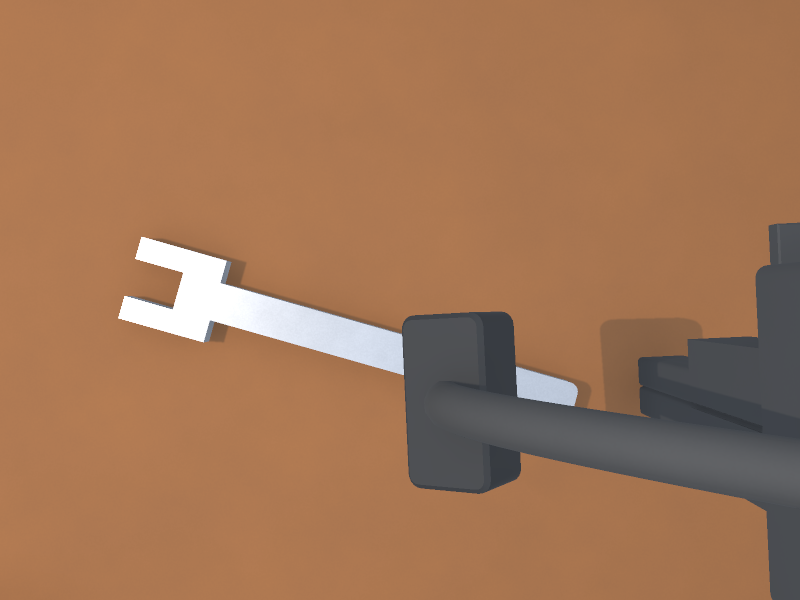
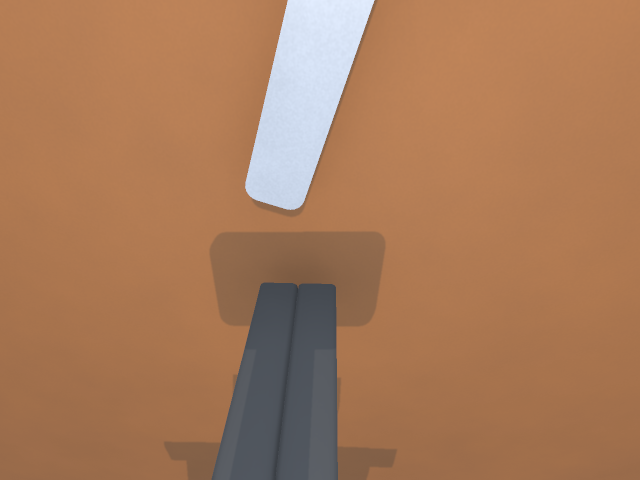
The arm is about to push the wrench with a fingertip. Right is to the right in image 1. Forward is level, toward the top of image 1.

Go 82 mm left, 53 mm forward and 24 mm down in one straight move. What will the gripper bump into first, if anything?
The table
